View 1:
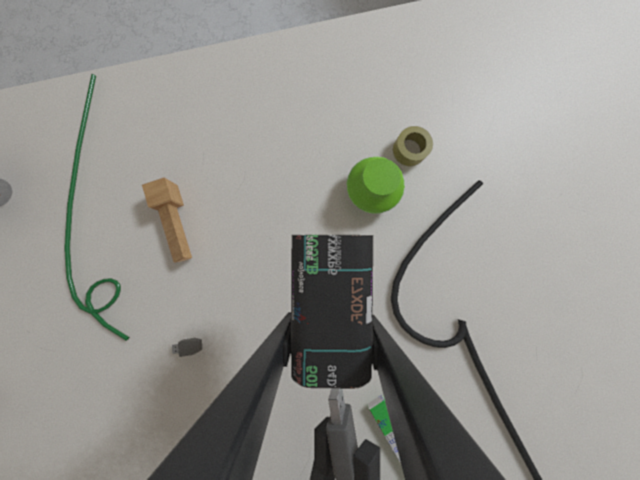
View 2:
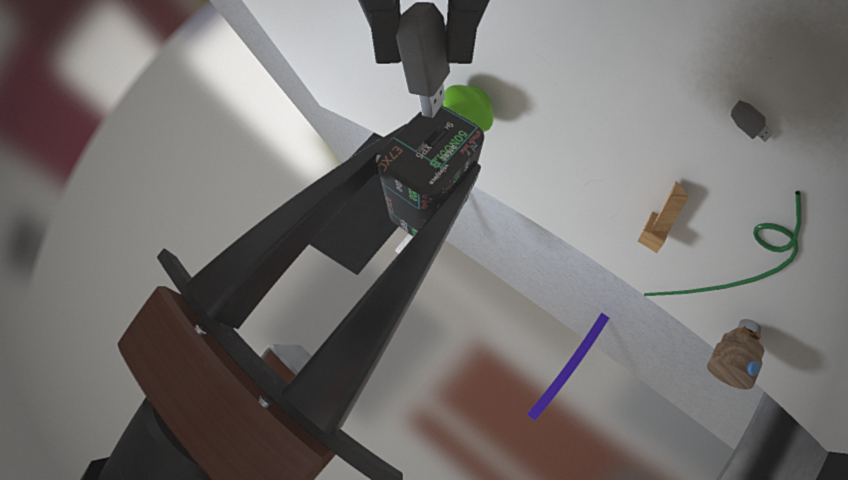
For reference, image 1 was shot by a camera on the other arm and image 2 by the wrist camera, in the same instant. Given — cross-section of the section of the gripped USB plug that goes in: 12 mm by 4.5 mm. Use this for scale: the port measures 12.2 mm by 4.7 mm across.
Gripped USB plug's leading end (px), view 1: (334, 390)
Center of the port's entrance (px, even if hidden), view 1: (331, 355)
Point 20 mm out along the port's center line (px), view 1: (330, 397)
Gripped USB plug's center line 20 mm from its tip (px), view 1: (341, 431)
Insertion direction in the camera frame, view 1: [0.01, -1.00, -0.03]
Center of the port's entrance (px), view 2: (436, 136)
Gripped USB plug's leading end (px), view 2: (434, 107)
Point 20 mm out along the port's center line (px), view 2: (438, 103)
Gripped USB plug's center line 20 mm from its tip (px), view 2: (427, 64)
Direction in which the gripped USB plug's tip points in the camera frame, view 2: [0.14, 0.42, 0.89]
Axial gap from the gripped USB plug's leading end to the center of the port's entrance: 1.66 cm
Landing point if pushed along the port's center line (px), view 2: (433, 133)
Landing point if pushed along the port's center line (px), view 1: (335, 355)
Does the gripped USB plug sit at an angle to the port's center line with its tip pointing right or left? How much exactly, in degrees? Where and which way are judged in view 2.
8° right
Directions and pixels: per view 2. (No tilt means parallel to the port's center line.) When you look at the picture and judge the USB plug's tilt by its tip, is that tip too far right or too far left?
The tip is too far right.
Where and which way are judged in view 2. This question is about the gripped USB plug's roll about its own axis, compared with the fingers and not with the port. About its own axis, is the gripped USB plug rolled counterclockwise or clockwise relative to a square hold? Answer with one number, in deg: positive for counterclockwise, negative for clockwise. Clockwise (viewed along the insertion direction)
-25
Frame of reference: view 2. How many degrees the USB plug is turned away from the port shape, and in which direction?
13° counterclockwise
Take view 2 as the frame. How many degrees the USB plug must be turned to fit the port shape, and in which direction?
13° clockwise
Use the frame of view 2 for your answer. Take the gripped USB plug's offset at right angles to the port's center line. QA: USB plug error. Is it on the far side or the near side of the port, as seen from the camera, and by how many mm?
Far side, 1.2 mm
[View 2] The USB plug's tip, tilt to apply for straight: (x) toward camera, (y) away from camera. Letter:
y
